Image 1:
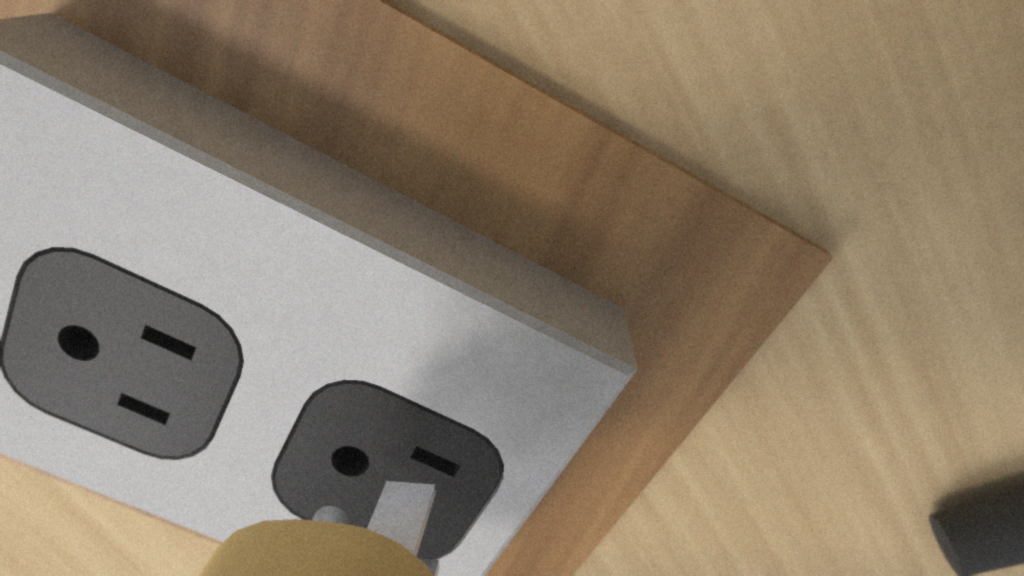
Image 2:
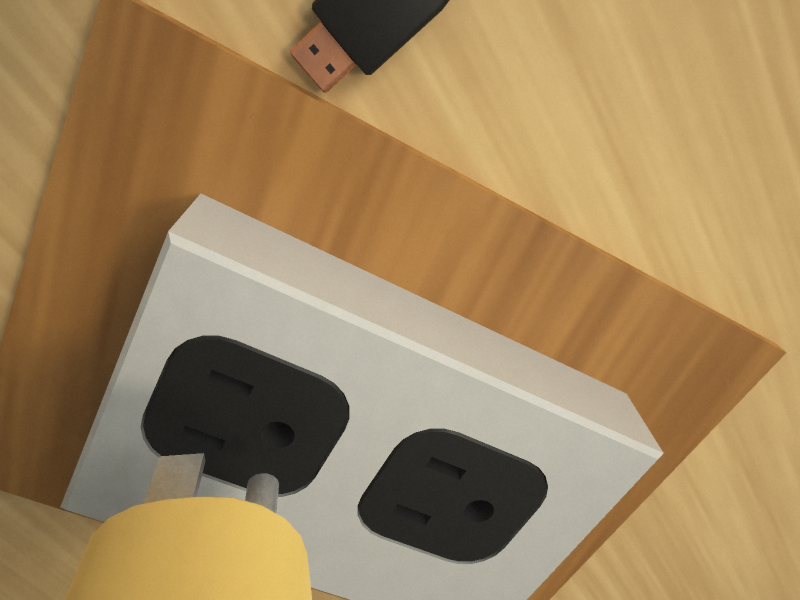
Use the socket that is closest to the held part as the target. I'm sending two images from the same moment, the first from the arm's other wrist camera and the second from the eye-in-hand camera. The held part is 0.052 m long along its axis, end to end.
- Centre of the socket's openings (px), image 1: (386, 477)
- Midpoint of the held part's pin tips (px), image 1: (376, 520)
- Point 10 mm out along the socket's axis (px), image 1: (371, 526)
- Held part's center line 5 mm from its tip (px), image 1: (365, 548)
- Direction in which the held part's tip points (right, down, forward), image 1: [0.11, -0.41, 0.91]
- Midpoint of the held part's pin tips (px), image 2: (224, 485)
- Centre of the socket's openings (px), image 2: (245, 422)
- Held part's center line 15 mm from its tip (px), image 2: (208, 570)
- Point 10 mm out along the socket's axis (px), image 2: (233, 464)
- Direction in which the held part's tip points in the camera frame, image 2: [-0.11, -0.48, 0.87]
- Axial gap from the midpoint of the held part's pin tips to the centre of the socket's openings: 11.7 mm
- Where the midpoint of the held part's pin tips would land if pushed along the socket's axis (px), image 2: (239, 435)
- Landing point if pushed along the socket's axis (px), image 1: (393, 463)
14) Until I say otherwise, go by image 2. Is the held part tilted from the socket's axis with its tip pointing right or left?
Left
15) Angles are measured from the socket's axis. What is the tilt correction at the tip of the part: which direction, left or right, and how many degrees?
Right, 4°
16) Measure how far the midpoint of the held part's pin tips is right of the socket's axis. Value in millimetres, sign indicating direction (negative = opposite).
-0.3
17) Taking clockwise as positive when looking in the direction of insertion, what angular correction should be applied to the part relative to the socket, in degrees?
28°
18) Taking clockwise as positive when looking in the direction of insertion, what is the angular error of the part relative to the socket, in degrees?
-28°
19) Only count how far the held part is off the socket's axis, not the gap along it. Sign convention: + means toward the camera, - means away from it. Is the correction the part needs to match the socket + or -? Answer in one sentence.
The correction is +.
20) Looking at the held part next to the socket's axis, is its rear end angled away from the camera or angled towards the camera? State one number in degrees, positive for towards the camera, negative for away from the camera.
0
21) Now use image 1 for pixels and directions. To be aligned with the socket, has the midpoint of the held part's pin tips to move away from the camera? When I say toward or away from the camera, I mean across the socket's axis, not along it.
Yes
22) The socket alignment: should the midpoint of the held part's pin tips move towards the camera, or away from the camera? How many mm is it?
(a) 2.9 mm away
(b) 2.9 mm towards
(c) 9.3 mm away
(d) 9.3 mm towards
a
